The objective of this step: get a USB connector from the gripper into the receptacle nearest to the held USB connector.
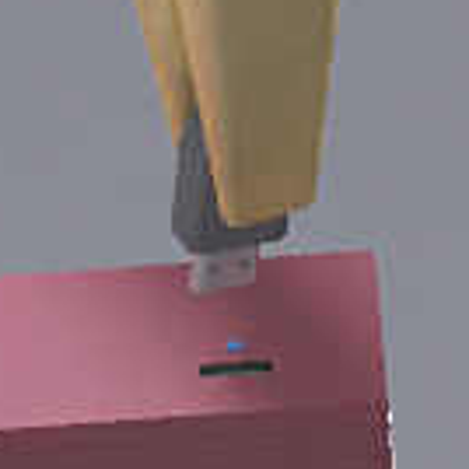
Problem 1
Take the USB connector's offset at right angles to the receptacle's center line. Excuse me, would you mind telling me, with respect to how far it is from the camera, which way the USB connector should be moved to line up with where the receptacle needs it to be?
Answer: Nearer the camera
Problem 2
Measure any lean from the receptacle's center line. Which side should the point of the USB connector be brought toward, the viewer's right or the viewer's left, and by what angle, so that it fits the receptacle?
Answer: The viewer's right, 10°
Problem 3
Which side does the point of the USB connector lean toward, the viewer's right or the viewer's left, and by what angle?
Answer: The viewer's left, 10°
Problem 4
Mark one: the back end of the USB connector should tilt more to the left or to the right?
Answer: left
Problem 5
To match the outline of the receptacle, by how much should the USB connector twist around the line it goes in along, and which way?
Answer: Clockwise, 25°.
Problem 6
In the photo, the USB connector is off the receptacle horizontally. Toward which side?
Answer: The left side
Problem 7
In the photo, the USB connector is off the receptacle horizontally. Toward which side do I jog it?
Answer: The right side
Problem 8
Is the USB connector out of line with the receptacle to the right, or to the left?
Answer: left
